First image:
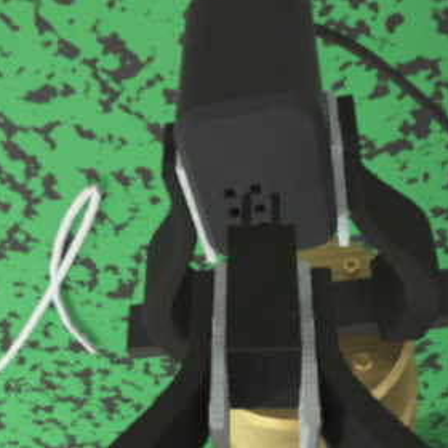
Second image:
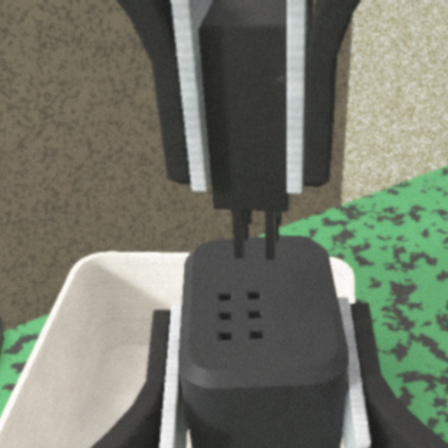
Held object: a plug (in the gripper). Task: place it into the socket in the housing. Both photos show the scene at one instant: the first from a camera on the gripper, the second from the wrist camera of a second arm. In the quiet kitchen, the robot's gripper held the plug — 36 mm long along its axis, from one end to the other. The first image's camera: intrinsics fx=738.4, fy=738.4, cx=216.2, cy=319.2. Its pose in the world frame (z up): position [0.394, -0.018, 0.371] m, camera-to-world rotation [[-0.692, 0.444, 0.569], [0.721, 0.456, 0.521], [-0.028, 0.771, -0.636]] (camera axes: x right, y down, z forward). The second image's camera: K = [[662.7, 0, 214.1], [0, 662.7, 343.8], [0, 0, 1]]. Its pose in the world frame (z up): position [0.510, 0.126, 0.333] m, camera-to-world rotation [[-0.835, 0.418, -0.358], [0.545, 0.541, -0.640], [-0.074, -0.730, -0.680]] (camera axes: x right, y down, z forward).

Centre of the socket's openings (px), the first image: (248, 210)
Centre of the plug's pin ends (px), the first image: (261, 217)
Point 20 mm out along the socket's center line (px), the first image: (248, 285)
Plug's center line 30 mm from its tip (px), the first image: (263, 348)
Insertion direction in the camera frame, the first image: [0.03, -0.78, 0.63]
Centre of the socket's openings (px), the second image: (240, 314)
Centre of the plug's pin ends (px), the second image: (259, 238)
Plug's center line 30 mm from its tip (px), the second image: (253, 54)
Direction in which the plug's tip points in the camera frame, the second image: [0.07, 0.72, 0.68]
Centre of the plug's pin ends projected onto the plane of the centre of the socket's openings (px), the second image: (260, 286)
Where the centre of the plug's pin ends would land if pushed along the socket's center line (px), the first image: (260, 180)
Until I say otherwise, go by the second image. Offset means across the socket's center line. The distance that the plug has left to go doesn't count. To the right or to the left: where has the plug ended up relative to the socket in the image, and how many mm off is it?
To the right, 3.8 mm
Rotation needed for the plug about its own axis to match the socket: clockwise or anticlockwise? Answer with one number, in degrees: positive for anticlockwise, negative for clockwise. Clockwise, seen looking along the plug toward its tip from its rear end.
9
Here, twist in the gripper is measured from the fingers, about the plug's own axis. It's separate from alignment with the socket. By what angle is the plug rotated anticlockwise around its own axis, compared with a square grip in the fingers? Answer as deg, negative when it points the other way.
0
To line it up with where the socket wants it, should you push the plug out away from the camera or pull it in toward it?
Pull in
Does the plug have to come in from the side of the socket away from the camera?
Yes
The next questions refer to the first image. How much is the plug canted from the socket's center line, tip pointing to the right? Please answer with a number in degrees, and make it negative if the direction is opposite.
0
